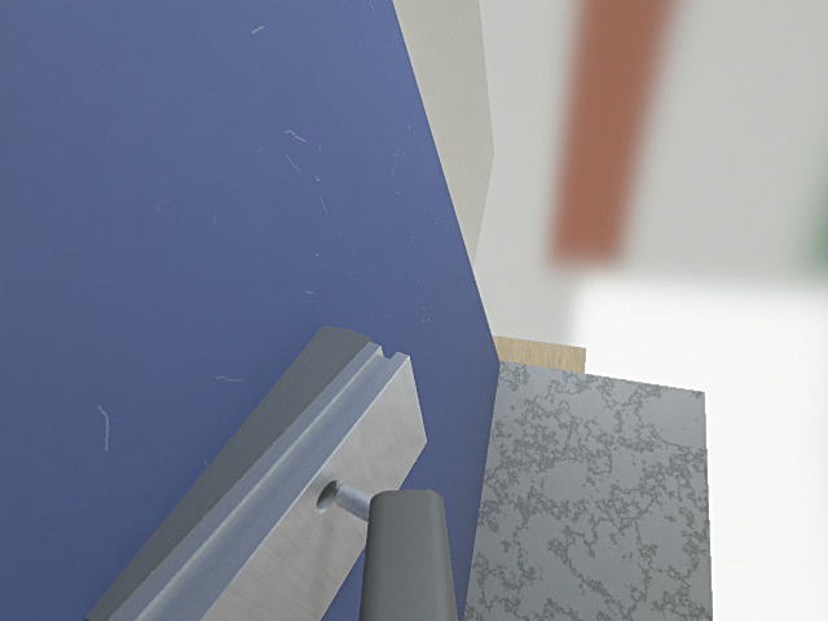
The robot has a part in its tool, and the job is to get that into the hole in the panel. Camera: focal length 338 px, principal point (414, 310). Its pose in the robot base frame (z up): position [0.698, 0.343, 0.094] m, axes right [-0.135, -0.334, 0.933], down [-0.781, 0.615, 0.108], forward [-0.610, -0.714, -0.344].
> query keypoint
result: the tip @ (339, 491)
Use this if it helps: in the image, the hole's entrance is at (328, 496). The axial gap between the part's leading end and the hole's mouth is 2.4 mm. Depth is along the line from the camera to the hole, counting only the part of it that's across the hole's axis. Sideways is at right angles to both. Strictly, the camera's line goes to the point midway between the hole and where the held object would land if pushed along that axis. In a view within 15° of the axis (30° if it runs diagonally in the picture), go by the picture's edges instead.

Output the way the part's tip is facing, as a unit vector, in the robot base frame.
[0.01, -0.13, -0.99]
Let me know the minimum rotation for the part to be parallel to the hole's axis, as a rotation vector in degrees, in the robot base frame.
[-4, 1, 0]
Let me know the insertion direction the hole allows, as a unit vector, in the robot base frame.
[0.00, -0.20, -0.98]
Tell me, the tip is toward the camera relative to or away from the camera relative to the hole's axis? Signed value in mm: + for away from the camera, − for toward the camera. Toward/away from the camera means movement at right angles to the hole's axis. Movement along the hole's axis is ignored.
+1
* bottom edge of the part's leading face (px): (335, 499)
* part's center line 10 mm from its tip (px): (364, 505)
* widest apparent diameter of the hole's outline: 33 px
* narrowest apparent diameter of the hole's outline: 14 px
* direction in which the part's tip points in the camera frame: [-0.88, -0.20, 0.43]
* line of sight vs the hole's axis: 61°
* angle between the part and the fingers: 60°
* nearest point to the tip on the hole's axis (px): (333, 500)
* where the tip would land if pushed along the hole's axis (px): (334, 488)
